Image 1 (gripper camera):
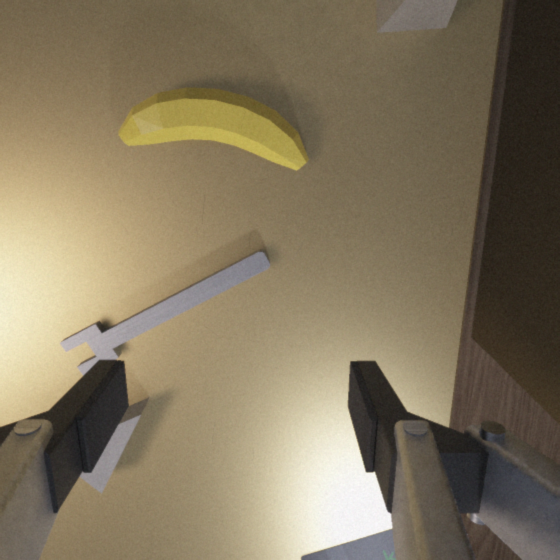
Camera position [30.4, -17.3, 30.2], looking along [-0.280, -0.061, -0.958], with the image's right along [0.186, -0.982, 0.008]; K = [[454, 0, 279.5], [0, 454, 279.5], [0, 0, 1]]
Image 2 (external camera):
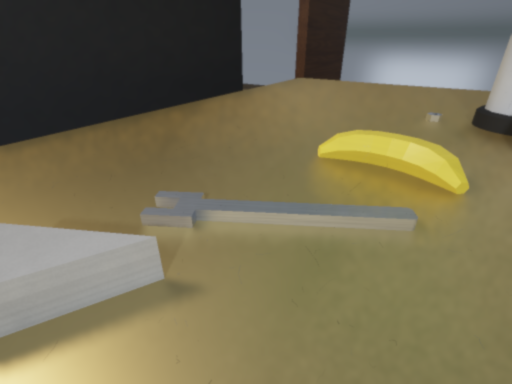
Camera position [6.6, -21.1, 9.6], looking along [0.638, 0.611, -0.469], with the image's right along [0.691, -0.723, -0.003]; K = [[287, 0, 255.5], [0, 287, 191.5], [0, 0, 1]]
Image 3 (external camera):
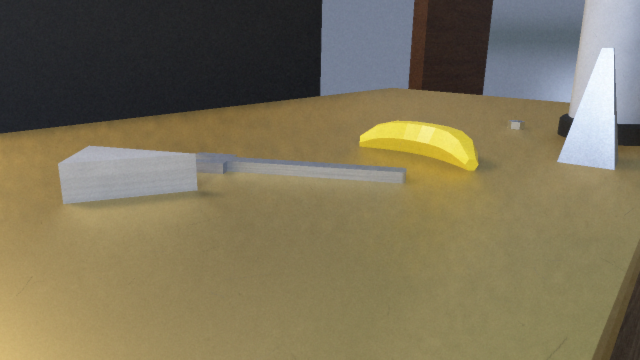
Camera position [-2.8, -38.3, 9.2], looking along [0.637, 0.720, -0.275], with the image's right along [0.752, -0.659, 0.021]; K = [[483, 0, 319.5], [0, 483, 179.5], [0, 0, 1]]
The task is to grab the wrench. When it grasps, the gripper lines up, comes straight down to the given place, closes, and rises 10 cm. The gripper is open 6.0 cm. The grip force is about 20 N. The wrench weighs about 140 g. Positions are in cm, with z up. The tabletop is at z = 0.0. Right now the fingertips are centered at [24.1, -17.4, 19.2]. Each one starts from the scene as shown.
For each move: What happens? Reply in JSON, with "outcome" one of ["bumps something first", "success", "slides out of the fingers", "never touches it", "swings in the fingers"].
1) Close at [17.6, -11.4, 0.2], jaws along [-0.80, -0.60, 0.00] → {"outcome": "success"}
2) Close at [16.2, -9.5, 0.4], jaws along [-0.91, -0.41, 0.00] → {"outcome": "success"}
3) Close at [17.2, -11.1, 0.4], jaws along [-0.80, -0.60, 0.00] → {"outcome": "success"}
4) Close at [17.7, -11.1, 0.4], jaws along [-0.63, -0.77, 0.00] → {"outcome": "success"}
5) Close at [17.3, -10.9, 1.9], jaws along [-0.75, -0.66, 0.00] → {"outcome": "never touches it"}
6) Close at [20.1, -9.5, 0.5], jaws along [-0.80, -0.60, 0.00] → {"outcome": "bumps something first"}
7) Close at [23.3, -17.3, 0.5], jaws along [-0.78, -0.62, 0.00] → {"outcome": "success"}
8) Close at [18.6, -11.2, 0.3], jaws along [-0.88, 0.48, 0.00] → {"outcome": "bumps something first"}
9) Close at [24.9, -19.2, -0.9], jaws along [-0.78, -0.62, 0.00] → {"outcome": "bumps something first"}
